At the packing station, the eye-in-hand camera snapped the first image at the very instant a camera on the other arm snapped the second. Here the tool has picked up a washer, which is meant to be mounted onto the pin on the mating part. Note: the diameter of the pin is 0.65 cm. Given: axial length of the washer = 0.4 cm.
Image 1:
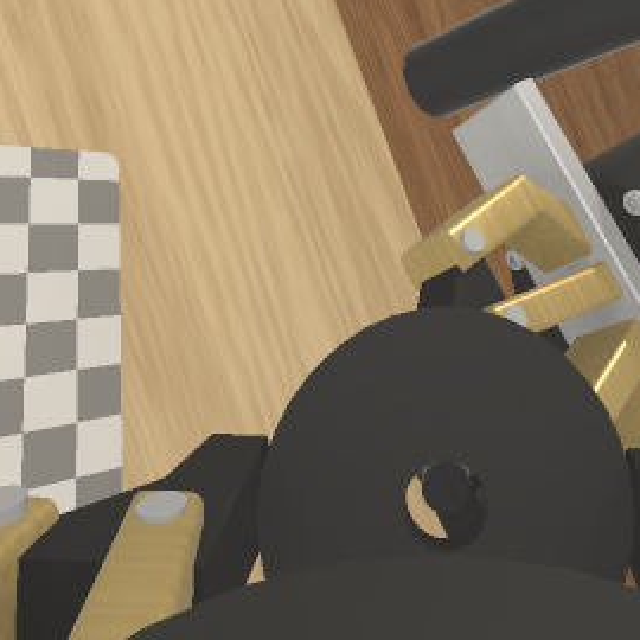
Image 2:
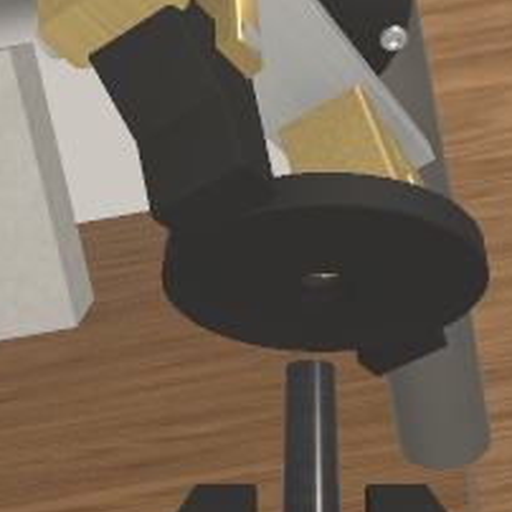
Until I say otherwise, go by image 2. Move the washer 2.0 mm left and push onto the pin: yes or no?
Yes. It's already straight, so go ahead.
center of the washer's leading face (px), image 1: [445, 494]
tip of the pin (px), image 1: [445, 487]
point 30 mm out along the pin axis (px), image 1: [446, 590]
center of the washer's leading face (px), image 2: [324, 290]
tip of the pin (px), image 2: [310, 368]
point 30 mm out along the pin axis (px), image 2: [308, 171]
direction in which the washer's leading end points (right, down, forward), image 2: [0.00, 0.77, -0.63]
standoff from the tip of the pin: 10.2 mm
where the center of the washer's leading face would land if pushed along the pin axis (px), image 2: [326, 365]
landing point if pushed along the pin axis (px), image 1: [445, 468]
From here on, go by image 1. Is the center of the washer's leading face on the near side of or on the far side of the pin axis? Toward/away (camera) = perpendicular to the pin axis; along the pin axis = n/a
near side
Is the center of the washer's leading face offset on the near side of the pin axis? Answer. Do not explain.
yes
